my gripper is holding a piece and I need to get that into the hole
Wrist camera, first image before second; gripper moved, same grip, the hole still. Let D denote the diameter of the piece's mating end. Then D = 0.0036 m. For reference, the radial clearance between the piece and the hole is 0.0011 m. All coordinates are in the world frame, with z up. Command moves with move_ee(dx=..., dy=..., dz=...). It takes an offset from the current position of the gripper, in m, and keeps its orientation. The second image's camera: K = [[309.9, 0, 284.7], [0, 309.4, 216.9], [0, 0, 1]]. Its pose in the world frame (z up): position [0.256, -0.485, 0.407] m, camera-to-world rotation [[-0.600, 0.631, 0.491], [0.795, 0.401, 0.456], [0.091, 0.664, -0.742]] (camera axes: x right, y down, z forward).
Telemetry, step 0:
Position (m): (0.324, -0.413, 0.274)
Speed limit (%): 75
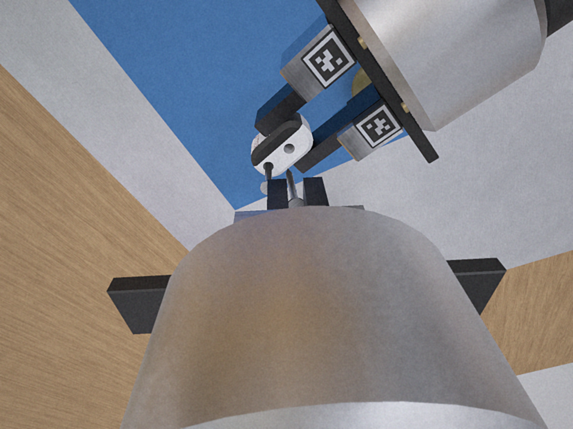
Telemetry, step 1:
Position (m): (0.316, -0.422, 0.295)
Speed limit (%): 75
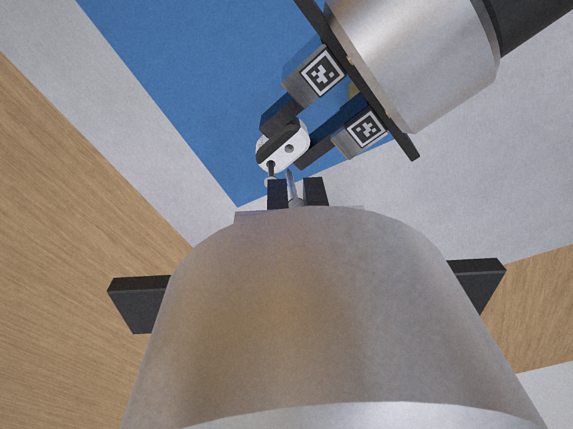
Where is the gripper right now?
(0.316, -0.422, 0.295)
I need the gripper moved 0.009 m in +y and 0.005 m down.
move_ee(dx=0.000, dy=0.009, dz=-0.005)
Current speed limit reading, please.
75%
